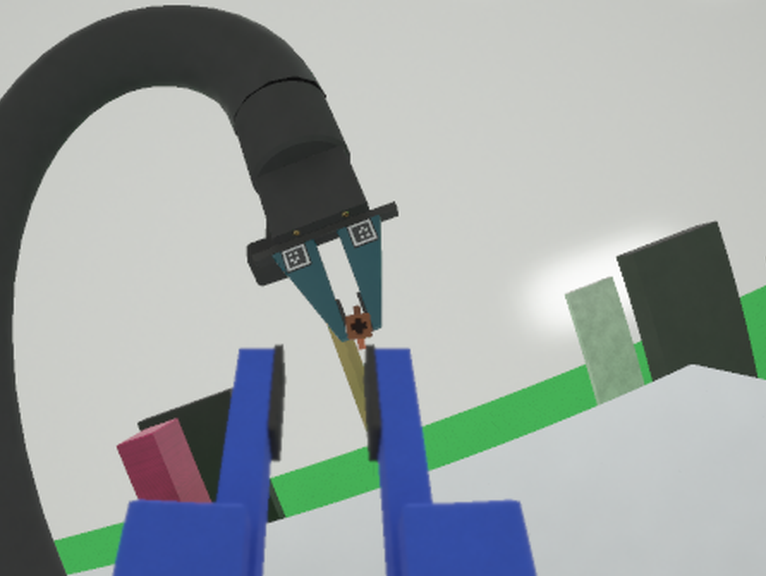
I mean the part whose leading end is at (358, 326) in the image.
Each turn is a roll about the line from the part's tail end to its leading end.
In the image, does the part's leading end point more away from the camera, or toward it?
Toward
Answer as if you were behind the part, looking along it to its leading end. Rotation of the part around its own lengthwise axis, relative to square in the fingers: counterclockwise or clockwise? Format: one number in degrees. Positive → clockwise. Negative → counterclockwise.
-13
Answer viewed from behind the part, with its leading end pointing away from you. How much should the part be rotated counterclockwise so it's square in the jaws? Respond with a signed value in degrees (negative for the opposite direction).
-13
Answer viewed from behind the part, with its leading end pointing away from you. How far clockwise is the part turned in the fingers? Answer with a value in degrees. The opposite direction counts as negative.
-13
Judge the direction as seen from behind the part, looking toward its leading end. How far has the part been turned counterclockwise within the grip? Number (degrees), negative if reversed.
+13
